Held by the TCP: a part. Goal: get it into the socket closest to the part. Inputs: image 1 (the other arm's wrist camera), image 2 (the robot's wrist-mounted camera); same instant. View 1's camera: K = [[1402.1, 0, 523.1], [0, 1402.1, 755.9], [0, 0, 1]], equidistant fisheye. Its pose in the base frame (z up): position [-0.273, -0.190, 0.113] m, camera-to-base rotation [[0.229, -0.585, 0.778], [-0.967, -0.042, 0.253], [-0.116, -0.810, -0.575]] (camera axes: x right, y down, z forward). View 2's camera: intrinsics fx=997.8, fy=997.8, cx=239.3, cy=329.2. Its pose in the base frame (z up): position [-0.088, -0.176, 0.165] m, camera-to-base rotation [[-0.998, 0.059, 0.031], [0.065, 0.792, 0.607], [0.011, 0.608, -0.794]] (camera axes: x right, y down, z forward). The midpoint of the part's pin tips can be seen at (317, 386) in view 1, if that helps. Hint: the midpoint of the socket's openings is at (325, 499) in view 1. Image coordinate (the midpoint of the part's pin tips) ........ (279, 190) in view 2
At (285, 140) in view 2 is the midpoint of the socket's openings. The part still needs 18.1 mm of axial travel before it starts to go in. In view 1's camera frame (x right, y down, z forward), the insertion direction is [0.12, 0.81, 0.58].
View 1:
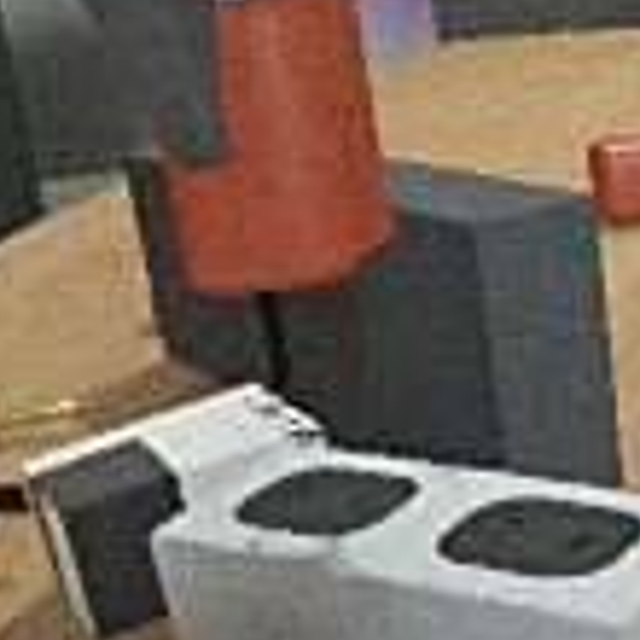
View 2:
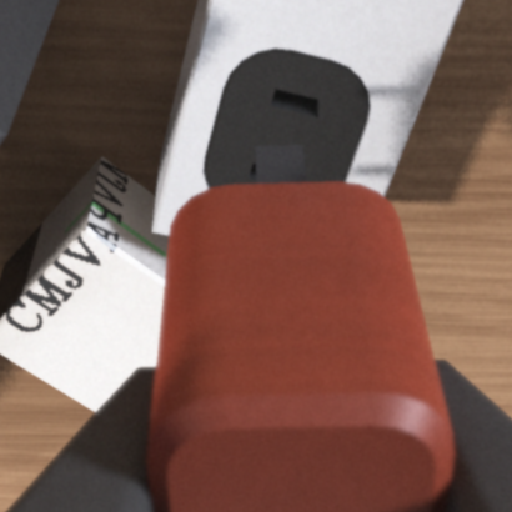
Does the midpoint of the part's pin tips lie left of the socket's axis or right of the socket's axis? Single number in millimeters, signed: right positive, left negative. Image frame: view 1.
+2.2

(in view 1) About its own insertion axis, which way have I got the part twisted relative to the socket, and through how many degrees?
Counterclockwise, through 16 degrees.

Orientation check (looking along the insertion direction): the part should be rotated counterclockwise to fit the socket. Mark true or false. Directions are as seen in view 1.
False

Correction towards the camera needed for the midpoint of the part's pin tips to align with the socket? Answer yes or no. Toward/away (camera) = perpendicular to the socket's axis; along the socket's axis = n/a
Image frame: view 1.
yes

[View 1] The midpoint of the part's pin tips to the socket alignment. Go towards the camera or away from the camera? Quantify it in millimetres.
0.8 mm towards

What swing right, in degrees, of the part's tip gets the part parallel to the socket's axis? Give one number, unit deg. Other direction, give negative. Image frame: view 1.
0

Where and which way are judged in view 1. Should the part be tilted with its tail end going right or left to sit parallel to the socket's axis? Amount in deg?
0 degrees

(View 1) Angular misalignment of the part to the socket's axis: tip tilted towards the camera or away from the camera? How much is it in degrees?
1 degree towards
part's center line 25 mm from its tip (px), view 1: (287, 226)
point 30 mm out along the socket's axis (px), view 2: (296, 246)
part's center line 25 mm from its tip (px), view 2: (286, 297)
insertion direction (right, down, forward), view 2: [-0.01, -0.61, 0.79]
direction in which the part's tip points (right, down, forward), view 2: [0.00, -0.61, 0.79]
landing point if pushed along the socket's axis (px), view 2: (274, 131)
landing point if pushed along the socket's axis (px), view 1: (338, 494)

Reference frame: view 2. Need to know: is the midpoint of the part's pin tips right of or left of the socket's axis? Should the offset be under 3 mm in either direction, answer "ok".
ok

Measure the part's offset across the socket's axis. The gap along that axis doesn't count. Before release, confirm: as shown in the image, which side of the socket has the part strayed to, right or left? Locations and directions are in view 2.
Left
